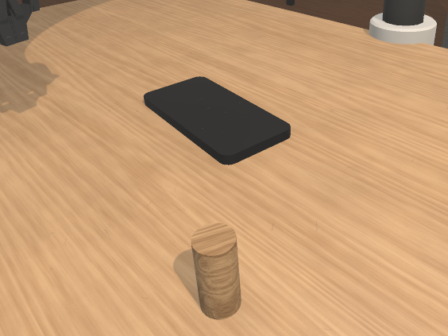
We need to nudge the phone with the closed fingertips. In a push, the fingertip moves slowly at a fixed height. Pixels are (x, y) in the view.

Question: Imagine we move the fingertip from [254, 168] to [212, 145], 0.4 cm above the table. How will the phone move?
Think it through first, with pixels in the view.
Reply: In the view, it goes mostly left.
The center of mass is at [211, 113].
The push's line passes below the center of mass.
Pushing left, below the center of mass, turns it clockwise.
Answer: It slides, and turns clockwise by about 10° (seen from above).
